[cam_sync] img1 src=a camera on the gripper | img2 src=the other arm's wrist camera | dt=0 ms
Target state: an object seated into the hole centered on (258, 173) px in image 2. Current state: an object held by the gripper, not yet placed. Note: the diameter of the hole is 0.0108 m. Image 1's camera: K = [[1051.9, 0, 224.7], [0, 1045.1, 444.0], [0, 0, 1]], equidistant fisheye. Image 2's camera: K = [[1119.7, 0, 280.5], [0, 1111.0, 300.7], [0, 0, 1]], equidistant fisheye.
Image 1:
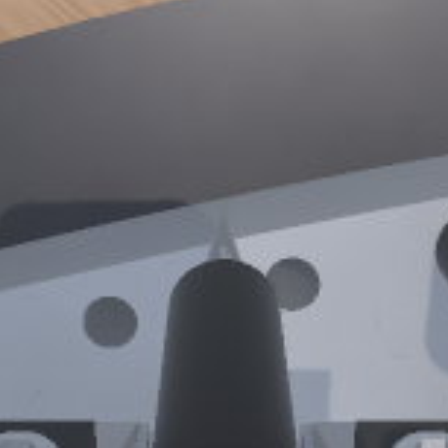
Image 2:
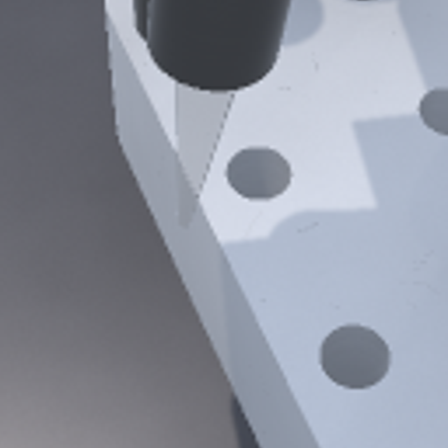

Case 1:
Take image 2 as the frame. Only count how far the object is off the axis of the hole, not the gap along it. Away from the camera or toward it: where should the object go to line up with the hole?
Away from it
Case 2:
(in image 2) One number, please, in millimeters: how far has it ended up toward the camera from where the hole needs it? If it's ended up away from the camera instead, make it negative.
+15.9 mm
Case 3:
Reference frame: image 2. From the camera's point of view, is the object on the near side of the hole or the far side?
The near side.
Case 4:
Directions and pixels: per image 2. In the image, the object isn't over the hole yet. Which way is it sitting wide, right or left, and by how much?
Left, 11.5 mm
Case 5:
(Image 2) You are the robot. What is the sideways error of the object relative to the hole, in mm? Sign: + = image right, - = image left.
-11.5 mm
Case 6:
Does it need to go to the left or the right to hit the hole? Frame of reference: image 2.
right
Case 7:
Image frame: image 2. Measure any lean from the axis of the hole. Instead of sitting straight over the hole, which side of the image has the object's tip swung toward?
Left
